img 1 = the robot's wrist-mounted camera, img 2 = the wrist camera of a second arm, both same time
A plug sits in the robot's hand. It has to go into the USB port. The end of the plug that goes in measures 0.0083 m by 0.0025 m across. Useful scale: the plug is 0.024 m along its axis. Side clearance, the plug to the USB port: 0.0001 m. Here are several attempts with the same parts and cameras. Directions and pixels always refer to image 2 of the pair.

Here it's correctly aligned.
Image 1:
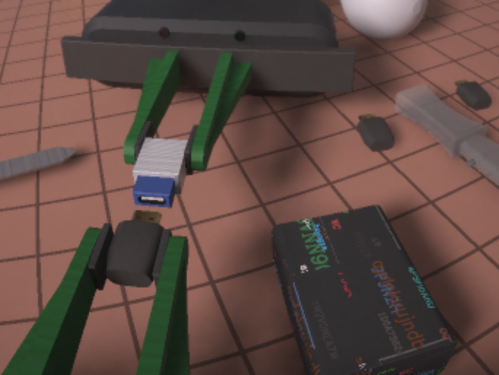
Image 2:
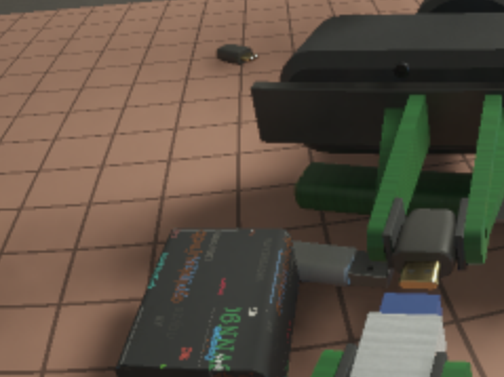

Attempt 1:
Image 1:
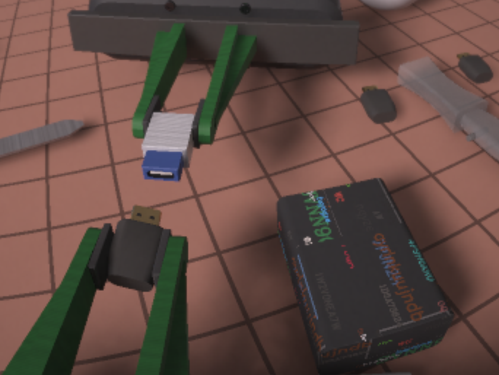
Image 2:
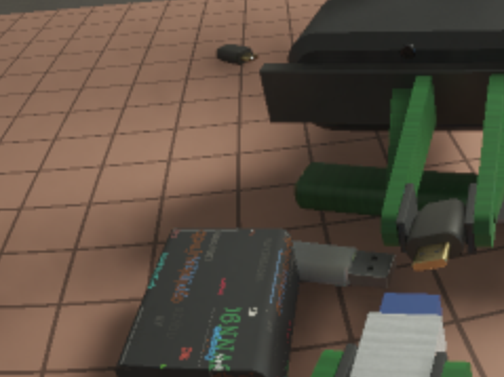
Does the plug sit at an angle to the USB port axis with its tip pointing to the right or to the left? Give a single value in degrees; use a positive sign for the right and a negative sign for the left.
-2
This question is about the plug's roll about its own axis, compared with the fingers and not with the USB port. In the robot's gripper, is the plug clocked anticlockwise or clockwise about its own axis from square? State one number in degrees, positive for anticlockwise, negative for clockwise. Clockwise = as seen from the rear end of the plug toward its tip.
-13
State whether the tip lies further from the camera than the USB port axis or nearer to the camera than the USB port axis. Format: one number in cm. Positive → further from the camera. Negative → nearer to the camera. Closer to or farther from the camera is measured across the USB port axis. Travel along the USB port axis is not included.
0.05
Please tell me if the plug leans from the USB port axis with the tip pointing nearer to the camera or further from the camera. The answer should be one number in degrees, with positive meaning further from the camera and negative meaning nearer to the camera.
-5
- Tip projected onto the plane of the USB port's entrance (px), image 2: (420, 305)

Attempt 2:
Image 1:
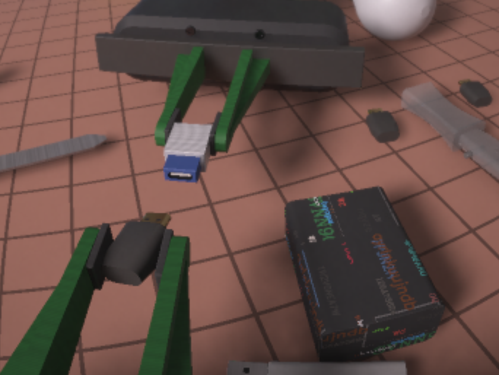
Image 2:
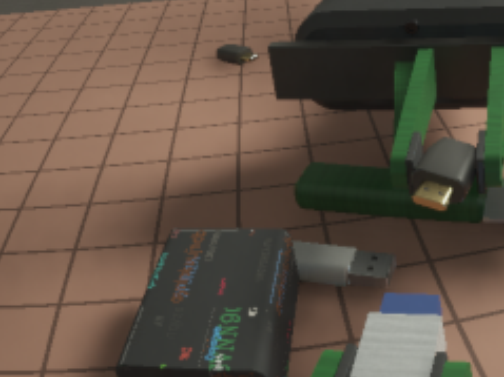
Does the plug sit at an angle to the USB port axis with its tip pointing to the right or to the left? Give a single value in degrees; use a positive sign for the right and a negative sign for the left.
-9
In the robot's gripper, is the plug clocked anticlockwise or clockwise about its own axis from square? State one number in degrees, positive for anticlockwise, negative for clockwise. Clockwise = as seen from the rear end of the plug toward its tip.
13
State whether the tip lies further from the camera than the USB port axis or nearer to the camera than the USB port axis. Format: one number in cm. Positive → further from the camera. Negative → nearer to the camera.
-0.67
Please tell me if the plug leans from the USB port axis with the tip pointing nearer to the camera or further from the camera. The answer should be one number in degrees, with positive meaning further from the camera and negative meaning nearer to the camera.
4
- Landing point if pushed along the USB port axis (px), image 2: (410, 276)
